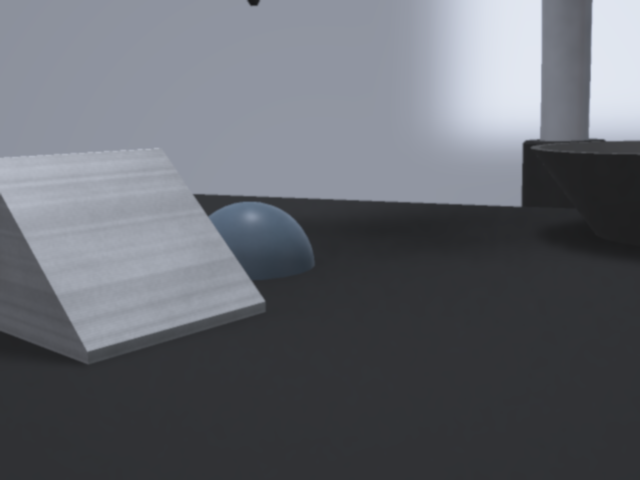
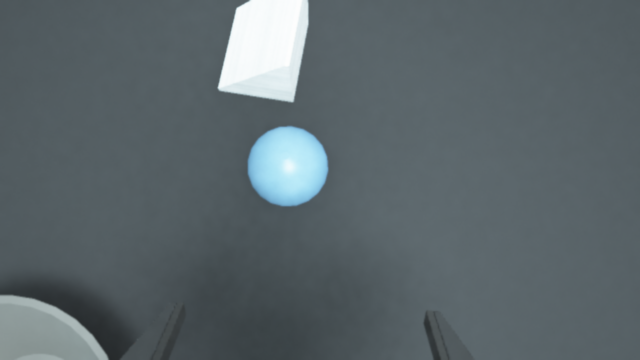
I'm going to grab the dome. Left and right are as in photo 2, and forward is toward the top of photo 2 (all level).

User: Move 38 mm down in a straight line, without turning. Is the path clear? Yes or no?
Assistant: Yes
